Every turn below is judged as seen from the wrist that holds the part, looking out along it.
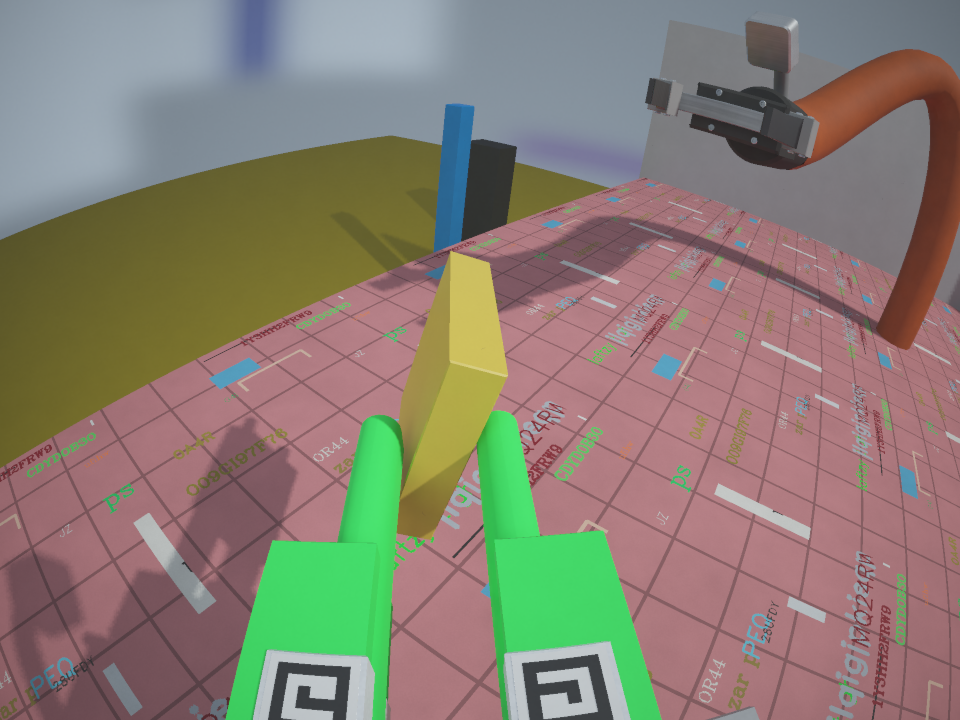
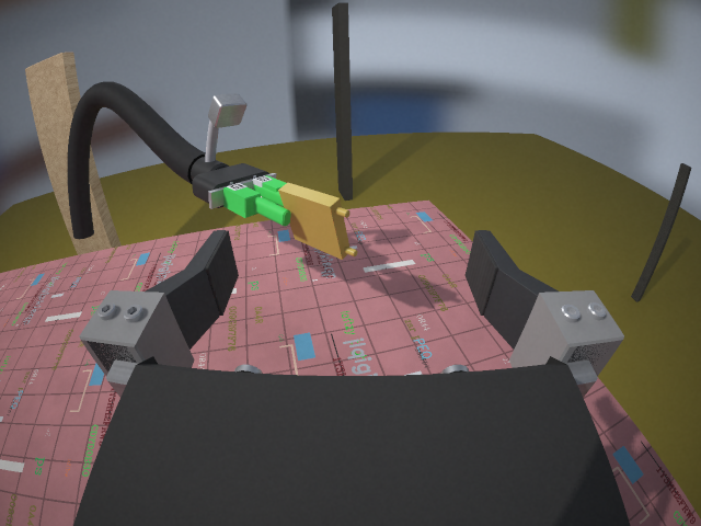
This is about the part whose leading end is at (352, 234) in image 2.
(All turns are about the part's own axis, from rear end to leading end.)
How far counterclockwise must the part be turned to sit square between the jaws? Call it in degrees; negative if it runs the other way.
20

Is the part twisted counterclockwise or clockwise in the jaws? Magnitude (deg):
Clockwise, 20°
